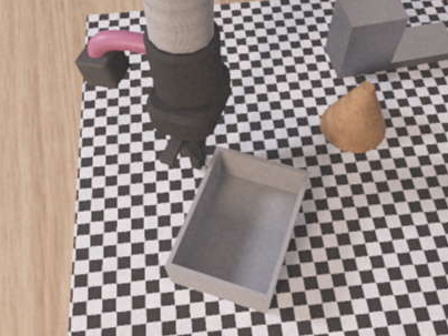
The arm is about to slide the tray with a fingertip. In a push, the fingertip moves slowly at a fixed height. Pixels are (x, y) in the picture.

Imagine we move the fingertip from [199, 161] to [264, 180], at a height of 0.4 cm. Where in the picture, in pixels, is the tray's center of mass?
[241, 229]

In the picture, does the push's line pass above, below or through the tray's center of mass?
Above it

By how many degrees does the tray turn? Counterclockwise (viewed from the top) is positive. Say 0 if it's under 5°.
-32
